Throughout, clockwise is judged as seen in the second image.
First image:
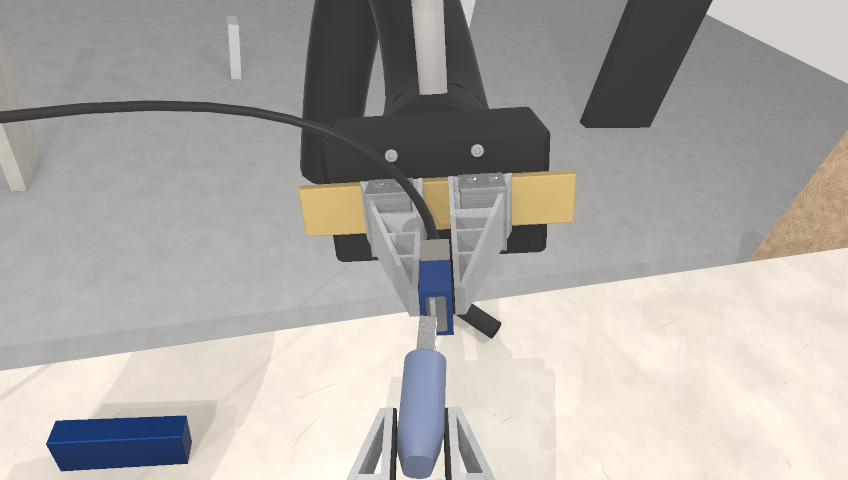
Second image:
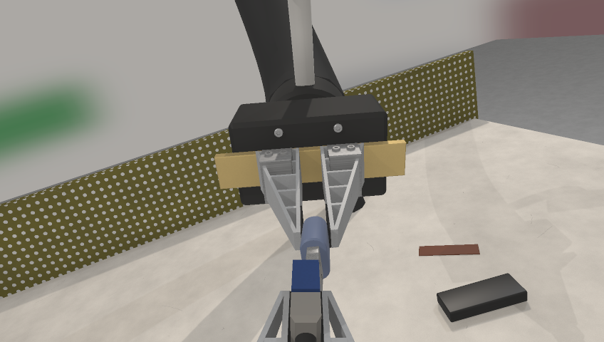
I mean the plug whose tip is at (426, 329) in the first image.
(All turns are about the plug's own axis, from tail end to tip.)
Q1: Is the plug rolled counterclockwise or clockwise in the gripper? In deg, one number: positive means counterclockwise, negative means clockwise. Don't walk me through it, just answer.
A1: 4
